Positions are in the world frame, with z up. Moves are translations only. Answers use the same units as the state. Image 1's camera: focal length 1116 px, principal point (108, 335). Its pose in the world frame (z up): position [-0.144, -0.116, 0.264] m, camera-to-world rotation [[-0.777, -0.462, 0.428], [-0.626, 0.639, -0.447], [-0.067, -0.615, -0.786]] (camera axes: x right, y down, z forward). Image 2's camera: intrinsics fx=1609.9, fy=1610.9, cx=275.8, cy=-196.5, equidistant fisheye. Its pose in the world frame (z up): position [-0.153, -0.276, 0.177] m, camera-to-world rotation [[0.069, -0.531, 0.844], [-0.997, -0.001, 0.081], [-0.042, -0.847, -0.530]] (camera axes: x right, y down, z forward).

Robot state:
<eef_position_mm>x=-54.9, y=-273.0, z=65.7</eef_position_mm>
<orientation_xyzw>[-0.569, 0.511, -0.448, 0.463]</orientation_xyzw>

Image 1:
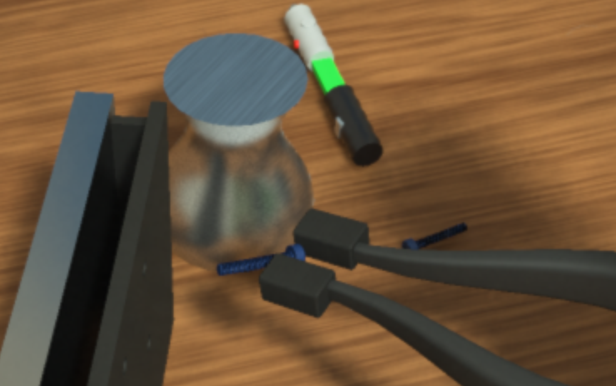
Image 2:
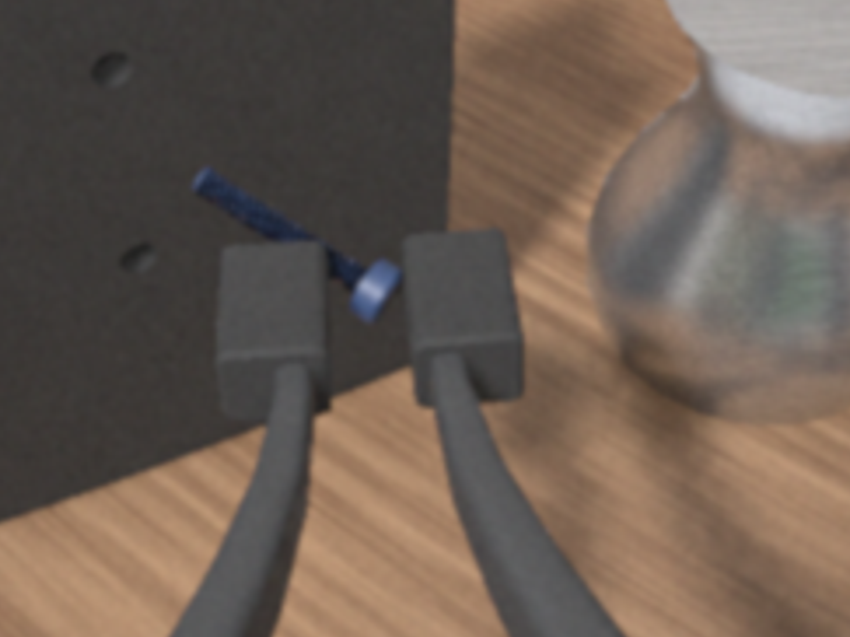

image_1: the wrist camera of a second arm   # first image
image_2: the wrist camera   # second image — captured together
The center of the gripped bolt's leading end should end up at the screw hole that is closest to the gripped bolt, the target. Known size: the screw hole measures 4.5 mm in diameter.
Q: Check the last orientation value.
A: [-0.569, 0.511, -0.448, 0.463]

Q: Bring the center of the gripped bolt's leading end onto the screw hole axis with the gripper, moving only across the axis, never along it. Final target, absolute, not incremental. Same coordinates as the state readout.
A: x=-56.2, y=-270.7, z=67.4
